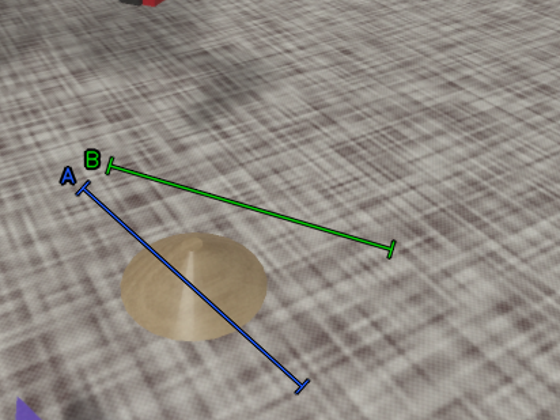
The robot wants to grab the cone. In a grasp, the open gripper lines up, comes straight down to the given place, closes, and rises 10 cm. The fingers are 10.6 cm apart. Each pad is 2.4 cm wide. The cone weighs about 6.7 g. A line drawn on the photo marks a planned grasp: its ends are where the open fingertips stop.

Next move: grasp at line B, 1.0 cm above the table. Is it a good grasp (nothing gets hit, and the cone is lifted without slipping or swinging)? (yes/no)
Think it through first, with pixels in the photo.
Open fingertips: (109, 165) and (391, 249)
Way in: clear.
Between the pads: nothing. They close 0.6 cm short of it.
Answer: no
